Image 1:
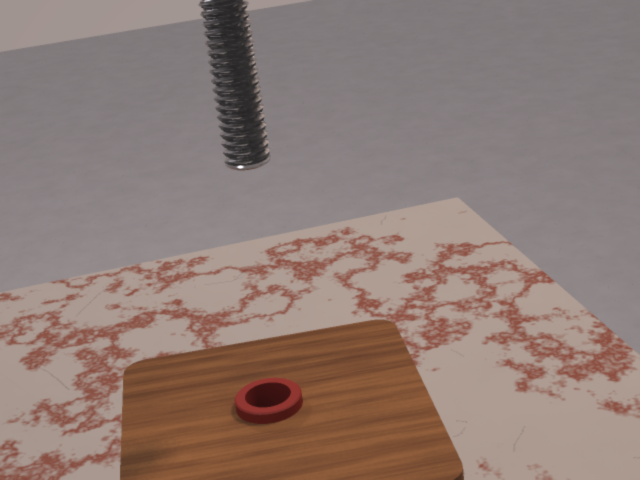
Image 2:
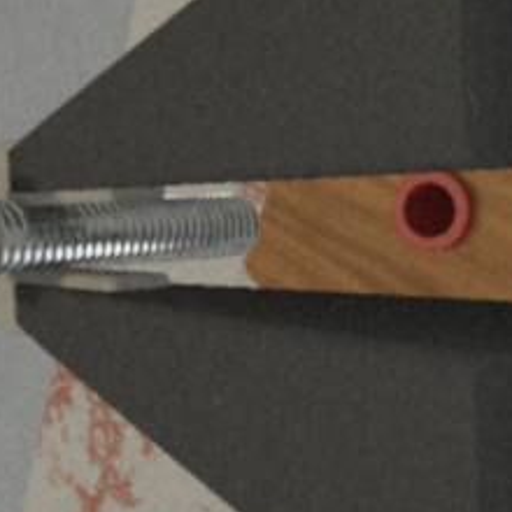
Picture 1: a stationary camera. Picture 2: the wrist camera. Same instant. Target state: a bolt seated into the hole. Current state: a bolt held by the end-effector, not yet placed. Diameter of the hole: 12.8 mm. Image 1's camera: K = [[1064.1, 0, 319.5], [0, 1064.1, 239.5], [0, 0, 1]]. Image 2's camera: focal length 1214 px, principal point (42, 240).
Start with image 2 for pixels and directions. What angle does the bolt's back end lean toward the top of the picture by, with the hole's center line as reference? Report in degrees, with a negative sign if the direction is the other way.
+1

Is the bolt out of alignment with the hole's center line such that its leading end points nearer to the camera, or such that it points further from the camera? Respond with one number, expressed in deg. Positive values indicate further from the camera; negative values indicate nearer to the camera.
+1

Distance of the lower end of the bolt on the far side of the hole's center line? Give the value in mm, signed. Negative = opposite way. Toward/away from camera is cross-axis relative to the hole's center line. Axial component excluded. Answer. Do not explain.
+4

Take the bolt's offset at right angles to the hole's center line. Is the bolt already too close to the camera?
No

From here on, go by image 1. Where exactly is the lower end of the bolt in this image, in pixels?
(248, 162)

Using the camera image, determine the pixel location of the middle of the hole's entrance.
(267, 394)

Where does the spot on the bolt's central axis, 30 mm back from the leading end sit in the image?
(230, 45)

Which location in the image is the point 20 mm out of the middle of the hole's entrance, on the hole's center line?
(258, 330)

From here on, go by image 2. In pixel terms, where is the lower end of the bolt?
(235, 225)

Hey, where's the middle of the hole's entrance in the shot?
(429, 210)

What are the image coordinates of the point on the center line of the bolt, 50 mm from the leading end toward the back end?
(52, 235)

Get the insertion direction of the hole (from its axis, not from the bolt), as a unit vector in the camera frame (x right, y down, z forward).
[0.71, -0.06, 0.70]

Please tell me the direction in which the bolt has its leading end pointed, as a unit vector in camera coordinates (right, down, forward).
[0.70, -0.04, 0.72]

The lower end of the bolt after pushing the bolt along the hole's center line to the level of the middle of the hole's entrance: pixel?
(410, 210)

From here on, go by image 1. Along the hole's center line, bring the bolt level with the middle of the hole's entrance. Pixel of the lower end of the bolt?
(281, 388)

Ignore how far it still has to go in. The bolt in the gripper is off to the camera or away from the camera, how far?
Away from the camera, 2 mm.
